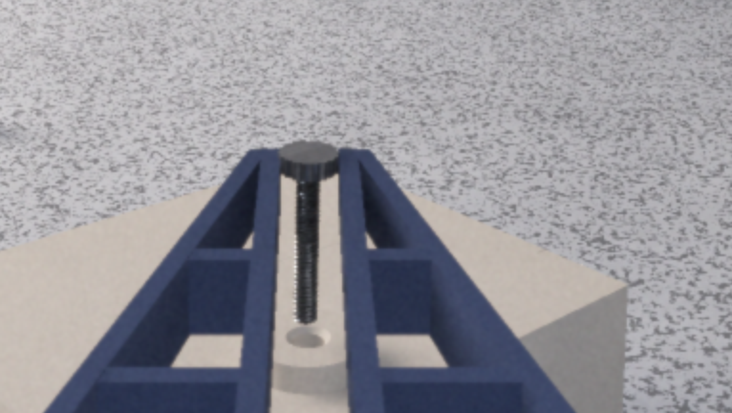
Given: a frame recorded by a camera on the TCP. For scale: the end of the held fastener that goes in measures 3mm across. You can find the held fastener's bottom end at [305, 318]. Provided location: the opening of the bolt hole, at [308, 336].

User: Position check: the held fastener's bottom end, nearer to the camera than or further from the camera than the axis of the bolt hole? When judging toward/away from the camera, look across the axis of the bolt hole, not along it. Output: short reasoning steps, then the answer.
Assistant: Bottom at [305, 318], bolt hole at [308, 336]
Gap along the axis ≈ 3.2 mm
Pushed straight in, it lands at [305, 343]
Its miss has a component of 6.7 px nearer to the camera
Scale that way ≈ 4.13 px/mm
Offset = 6.7 / 4.13 = 1.6 mm
Final answer: Nearer
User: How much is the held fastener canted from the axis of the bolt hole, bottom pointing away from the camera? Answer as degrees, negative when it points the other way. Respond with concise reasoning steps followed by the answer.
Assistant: Bottom at [305, 318]
20 mm back along its center line: [308, 162]
If it were straight, that would be at [305, 160]
The difference has a component of 1.7 px nearer to the camera
At about 3.09 px/mm, that's 1.7 / 3.09 = 0.6 mm
Its top leans asin(0.6 / 20) = 2° that way, so its bottom points further from the camera
Final answer: +2
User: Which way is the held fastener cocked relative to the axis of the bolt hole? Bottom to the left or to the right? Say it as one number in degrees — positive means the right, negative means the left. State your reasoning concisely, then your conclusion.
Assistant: Bottom at [305, 318]
20 mm back along its center line: [308, 162]
If it were straight, that would be at [305, 160]
The difference has a component of 3.5 px to the right
At about 8.5 px/mm, that's 3.5 / 8.5 = 0.4 mm
Its top leans asin(0.4 / 20) = 1° that way, so its bottom points to the left
Final answer: -1
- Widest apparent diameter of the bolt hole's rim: 34 px
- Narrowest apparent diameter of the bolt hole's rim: 17 px
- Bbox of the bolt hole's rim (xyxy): [291, 328, 325, 345]
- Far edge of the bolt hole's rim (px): [308, 328]
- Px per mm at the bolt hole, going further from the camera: 4.1
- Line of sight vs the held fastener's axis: 61°
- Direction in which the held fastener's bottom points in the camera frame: [-0.02, 0.98, 0.20]
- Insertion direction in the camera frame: [0.00, 0.99, 0.17]
